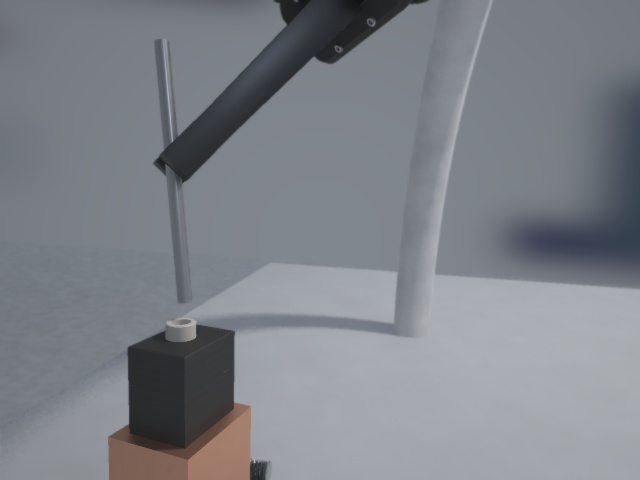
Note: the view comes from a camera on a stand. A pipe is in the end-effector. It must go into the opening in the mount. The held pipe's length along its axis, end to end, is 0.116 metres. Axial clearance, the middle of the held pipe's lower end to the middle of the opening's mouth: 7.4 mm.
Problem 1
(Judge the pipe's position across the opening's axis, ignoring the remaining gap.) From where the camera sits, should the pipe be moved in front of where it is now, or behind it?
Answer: in front
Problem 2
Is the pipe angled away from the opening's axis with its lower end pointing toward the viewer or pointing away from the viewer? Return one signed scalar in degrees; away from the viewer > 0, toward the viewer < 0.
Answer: -11
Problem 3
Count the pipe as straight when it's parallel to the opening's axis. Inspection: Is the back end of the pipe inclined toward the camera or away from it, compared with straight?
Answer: The back end is inclined 11° away from the camera.
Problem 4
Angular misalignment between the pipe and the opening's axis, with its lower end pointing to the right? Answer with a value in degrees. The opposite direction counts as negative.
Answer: +5
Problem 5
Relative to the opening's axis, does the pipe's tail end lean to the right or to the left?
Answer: left
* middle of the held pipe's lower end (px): (185, 302)
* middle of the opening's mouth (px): (180, 321)
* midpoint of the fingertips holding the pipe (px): (170, 170)
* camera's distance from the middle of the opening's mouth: 23.0 cm
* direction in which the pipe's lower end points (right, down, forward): [0.09, 1.00, -0.02]
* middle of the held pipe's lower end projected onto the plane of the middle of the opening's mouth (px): (185, 319)
